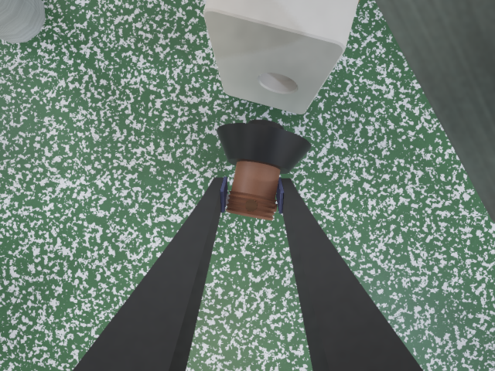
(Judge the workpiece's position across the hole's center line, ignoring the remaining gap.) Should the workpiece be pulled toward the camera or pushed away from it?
pushed
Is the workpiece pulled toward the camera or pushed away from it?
pulled
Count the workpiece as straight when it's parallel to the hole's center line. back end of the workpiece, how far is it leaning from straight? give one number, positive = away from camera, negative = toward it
-3°
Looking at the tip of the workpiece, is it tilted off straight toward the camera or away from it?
Away
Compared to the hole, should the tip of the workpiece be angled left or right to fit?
Right.
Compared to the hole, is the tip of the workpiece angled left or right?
Left.
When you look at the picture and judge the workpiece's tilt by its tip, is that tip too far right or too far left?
The tip is too far left.
